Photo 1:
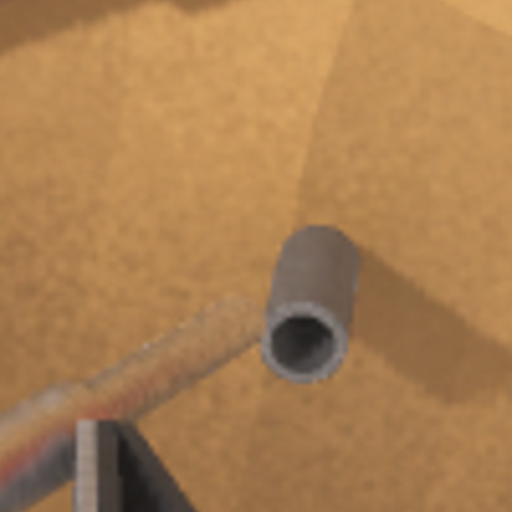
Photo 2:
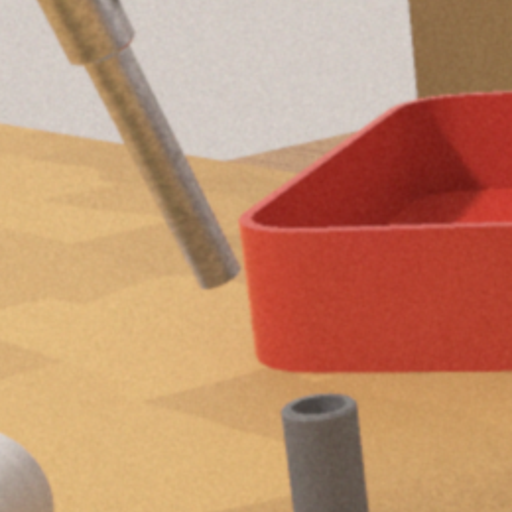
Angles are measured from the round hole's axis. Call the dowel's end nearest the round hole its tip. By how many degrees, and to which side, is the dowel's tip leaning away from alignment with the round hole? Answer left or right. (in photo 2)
17 degrees, right

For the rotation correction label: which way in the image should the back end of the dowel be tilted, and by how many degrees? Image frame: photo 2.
Right, 17°

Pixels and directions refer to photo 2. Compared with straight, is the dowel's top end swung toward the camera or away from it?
The top end is swung toward the camera.

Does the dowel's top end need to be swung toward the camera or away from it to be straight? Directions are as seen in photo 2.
The top end needs to be swung away from the camera.

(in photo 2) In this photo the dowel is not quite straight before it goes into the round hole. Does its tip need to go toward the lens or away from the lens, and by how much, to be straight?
Toward the lens, 12°

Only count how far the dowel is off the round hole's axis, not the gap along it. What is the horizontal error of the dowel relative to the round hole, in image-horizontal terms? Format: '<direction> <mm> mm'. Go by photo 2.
left 11 mm

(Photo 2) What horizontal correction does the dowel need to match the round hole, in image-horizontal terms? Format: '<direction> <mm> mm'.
right 11 mm

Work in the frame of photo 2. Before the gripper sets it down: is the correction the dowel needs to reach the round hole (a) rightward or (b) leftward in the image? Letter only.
a

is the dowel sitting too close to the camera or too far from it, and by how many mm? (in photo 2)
too far from the camera, 4 mm
